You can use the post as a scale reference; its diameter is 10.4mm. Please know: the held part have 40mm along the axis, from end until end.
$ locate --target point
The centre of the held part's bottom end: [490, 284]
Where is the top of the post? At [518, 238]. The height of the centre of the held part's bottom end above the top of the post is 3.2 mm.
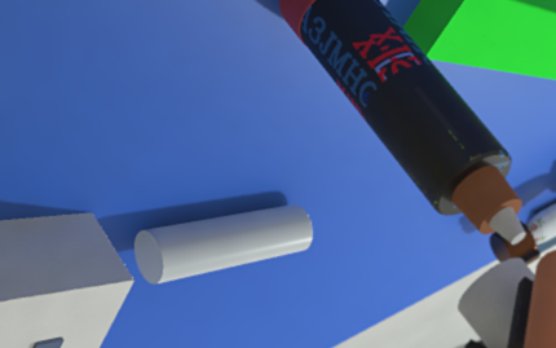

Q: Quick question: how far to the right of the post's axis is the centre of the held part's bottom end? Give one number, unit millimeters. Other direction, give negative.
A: -9.0

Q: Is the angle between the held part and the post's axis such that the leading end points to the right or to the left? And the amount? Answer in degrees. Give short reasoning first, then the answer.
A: Leading end at [490, 284]
10 mm back along its center line: [524, 326]
If it were straight, that would be at [523, 327]
The difference has a component of 0.8 px to the right
At about 5.81 px/mm, that's 0.8 / 5.81 = 0.1 mm
Its back end leans asin(0.1 / 10) = 1° that way, so its leading end points to the left
Answer: 1 deg left

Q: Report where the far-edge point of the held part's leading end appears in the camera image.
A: [498, 292]

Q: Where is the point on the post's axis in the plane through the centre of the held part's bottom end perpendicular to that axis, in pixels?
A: [529, 251]

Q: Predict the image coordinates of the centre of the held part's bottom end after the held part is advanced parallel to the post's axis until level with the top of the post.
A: [479, 270]
